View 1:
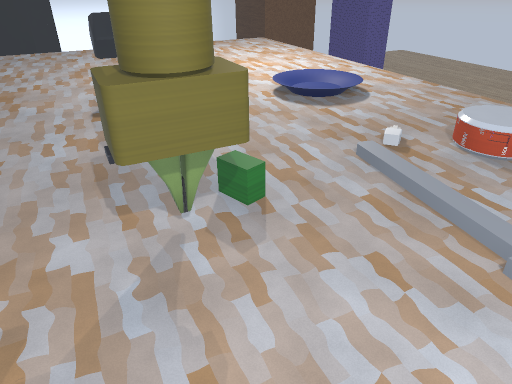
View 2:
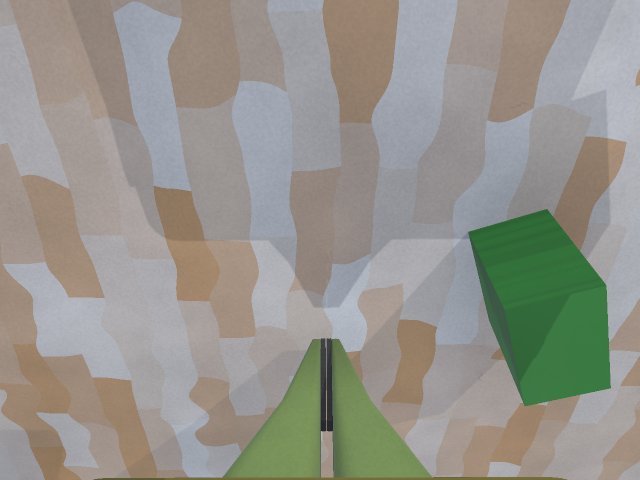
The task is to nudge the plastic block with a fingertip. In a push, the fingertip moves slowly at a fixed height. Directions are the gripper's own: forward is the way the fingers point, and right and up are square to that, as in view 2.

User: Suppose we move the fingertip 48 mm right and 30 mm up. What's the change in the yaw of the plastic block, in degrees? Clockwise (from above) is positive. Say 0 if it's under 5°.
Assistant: 34

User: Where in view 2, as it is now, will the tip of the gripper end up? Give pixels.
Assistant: (501, 264)
